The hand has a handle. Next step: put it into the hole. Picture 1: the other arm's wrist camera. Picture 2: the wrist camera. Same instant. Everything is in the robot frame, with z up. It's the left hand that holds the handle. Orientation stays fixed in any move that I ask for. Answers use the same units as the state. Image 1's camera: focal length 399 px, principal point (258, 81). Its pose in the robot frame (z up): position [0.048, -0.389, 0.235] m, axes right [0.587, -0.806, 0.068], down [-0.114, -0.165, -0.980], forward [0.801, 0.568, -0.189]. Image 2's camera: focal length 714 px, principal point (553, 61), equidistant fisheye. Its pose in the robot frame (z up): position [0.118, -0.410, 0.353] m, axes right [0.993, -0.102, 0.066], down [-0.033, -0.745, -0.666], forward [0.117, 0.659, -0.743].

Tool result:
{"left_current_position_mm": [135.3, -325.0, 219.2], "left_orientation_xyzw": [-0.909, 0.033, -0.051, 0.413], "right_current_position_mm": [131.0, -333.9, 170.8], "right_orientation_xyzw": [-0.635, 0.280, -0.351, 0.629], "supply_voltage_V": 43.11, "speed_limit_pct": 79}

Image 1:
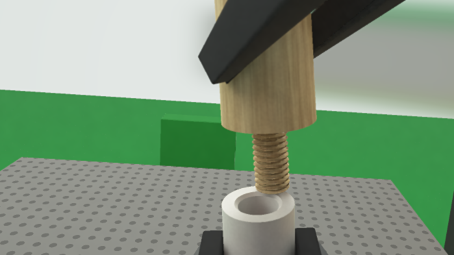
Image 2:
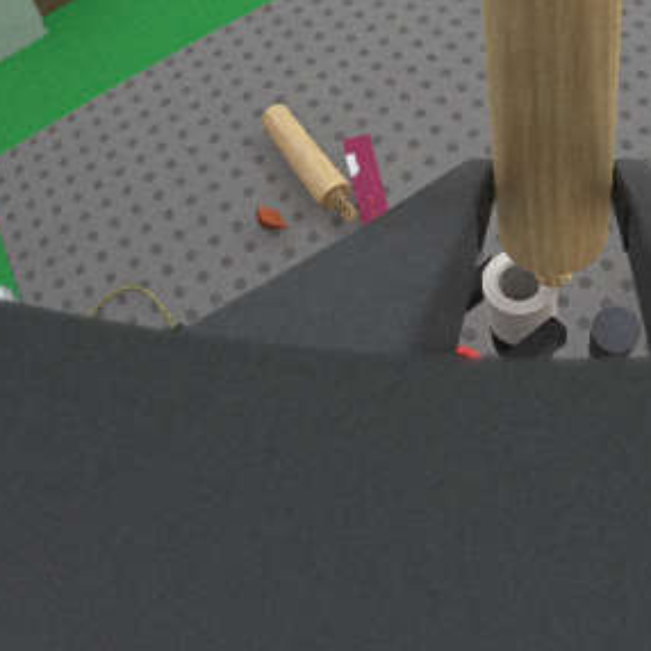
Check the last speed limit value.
79%
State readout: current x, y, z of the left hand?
[135.3, -325.0, 219.2]
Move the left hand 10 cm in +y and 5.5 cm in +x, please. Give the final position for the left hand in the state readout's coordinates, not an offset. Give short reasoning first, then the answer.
Now at [135.3, -325.0, 219.2]
Move by [55.0, 100.0, 0.0]
x: 135.3 + 55.0 = 190.3
y: -325.0 + 100.0 = -225.0
z: 219.2 + 0.0 = 219.2
Answer: [190.3, -225.0, 219.2]
